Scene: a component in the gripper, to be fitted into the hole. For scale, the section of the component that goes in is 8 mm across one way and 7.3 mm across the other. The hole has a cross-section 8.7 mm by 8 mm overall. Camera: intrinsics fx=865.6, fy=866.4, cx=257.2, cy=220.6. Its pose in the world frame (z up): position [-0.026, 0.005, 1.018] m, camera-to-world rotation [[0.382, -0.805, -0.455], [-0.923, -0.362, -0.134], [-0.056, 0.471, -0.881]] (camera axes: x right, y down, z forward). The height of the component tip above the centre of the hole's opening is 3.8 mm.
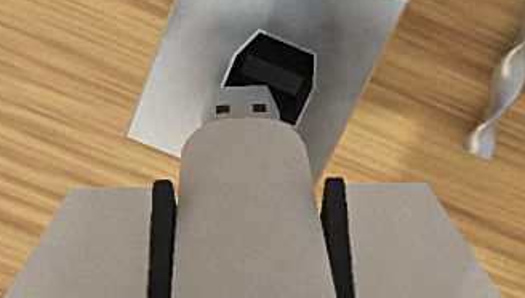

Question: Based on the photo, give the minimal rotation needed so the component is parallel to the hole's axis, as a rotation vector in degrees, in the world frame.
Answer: [-7, 1, 0]

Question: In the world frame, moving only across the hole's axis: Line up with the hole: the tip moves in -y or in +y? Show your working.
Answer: Move right ≈ 2.6 mm, along [0.23, -0.97, 0.00]
Move away from the camera ≈ -3.6 mm, along [-0.97, -0.23, 0.00]
y: 2.6 × -0.97 + -3.6 × -0.23 = -1.7 mm
=> -y

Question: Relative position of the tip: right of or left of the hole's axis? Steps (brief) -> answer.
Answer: Tip at x=240, y=118, hole at x=271, y=77
Gap along the axis ≈ 3.8 mm
Pushed straight in, it lands at x=242, y=105
Its miss has a component of 24.2 px left
Scale that way ≈ 9.39 px/mm
Offset = 24.2 / 9.39 = 2.6 mm
=> Left

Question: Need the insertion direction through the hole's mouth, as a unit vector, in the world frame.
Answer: [0.00, 0.00, -1.00]

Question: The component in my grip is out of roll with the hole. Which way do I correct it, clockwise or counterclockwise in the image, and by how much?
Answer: Clockwise, by 23°.

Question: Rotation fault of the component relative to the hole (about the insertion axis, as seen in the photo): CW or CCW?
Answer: CCW

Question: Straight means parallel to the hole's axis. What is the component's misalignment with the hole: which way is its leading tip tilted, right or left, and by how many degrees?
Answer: Left, 6 degrees

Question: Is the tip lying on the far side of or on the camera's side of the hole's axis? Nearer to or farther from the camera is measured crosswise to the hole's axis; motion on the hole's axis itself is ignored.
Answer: Far side

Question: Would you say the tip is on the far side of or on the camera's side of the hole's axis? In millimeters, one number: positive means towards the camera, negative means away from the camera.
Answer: -3.6

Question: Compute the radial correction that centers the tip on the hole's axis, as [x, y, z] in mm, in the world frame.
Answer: [4.1, -1.7, 0.0]

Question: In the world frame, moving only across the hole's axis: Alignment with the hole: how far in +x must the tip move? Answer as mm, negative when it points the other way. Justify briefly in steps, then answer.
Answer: Move right ≈ 2.6 mm, along [0.23, -0.97, 0.00]
Move away from the camera ≈ -3.6 mm, along [-0.97, -0.23, 0.00]
x: 2.6 × 0.23 + -3.6 × -0.97 = 4.1 mm
=> 4.1

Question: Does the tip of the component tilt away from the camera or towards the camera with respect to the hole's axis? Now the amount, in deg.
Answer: 3° towards
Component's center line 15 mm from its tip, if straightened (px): x=227, y=180
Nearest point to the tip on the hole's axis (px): x=270, y=89
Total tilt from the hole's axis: 7°
